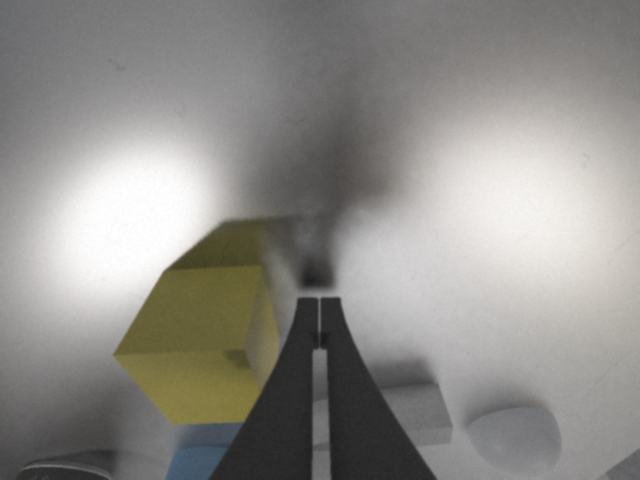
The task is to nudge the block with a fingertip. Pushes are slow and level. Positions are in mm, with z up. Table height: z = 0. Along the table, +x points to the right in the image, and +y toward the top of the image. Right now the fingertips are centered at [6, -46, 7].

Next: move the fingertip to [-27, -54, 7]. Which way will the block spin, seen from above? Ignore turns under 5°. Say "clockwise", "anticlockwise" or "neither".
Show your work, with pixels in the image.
The push goes from [319, 305] to [242, 318].
In the image, it goes mostly left.
The center of mass is at [216, 345]. Projected to the push's height, it's at [224, 321].
The push's line passes through the center of mass.
Pushing left, through the center of mass, slides it with almost no turn.
Answer: neither

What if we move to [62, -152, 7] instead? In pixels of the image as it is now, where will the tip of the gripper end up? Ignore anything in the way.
[409, 416]

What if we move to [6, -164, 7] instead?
[319, 425]

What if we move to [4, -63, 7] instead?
[314, 331]

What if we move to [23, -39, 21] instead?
[368, 324]
